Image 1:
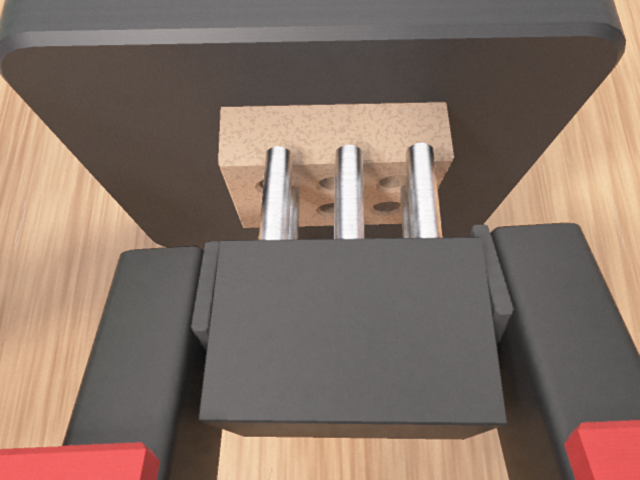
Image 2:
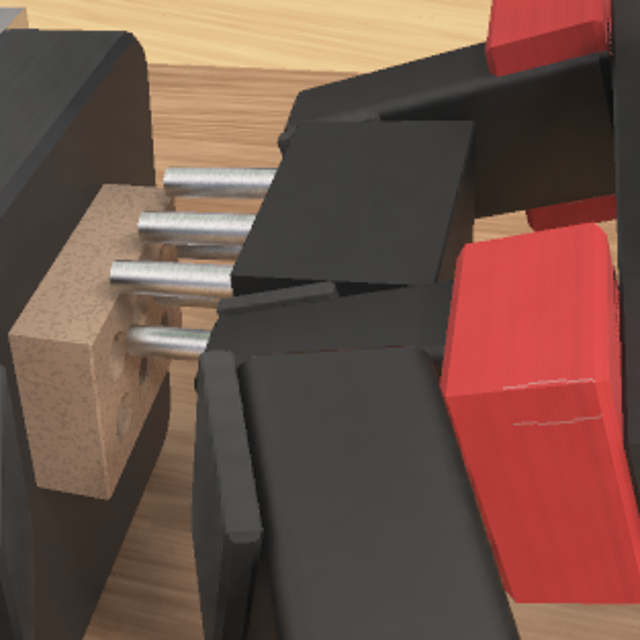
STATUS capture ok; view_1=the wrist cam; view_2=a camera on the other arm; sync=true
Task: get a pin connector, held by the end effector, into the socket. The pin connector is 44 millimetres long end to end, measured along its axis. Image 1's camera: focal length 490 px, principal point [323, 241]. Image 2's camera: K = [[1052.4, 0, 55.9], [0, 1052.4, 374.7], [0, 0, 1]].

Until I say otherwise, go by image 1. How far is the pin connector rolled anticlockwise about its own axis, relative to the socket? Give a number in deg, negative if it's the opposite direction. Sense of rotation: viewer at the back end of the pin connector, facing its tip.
+4.2

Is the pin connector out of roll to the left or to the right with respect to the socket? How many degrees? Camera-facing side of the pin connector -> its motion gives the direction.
Left, 4.2 degrees

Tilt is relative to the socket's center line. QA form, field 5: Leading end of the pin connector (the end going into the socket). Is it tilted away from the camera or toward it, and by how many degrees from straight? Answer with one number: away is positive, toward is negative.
5.6°

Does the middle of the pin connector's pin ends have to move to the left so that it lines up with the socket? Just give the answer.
Yes

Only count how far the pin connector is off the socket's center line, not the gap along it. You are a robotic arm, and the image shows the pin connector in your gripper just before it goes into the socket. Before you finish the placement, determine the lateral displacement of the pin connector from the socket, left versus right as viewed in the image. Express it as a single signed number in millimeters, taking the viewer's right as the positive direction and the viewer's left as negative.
+3.2 mm

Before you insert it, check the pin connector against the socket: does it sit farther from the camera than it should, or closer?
Closer

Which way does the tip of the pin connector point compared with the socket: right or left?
Right

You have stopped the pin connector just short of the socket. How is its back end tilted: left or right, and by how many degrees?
Left, 2.5°
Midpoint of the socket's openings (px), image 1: [334, 198]
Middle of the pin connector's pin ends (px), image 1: [349, 172]
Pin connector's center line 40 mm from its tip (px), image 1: [350, 401]
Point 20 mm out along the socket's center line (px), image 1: [338, 291]
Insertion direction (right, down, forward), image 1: [-0.03, -0.94, 0.34]
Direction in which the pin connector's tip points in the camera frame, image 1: [0.02, -0.90, 0.43]
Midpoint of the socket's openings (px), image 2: [143, 339]
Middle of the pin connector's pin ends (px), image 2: [151, 259]
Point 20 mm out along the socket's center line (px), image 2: [268, 355]
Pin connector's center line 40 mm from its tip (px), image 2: [424, 272]
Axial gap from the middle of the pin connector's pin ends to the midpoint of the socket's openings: 1.5 mm
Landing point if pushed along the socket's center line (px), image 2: [141, 258]
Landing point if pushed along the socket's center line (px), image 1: [348, 165]
